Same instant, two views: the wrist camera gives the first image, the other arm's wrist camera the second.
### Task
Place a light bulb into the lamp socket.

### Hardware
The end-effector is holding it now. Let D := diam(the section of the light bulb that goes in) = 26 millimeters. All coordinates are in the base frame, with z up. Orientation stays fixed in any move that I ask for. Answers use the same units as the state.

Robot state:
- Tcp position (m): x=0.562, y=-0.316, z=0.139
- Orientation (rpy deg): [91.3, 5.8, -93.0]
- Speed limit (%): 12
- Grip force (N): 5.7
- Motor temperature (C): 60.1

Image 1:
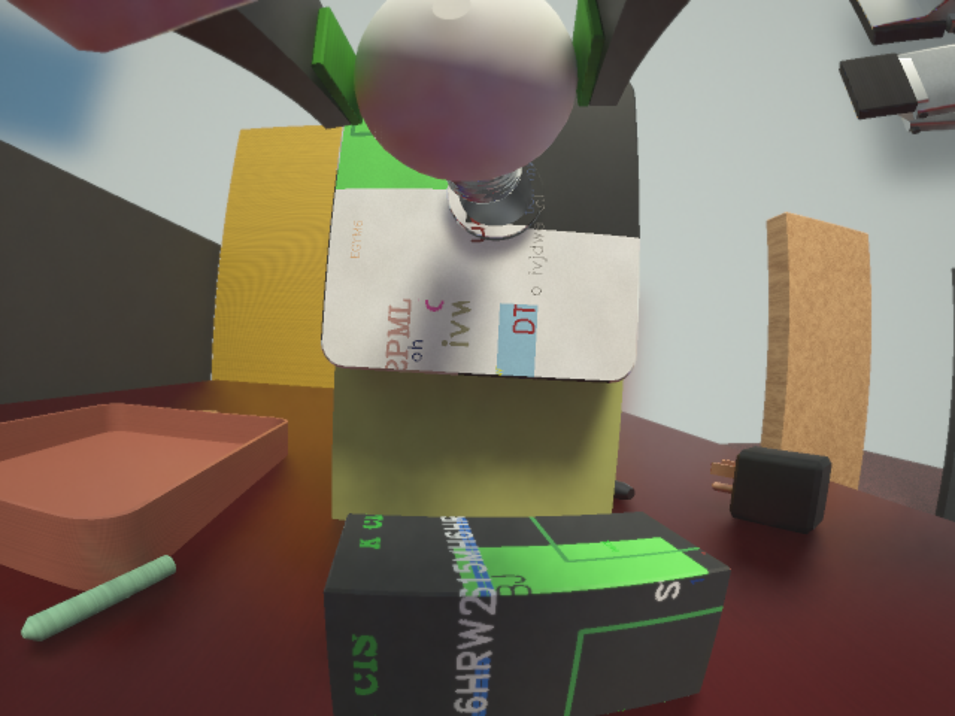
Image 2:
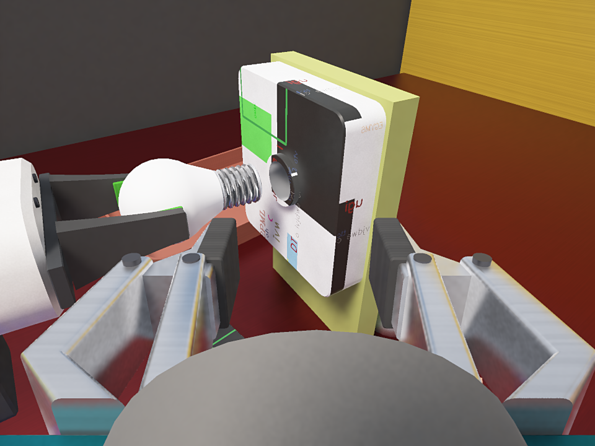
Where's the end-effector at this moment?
x=0.562, y=-0.316, z=0.139
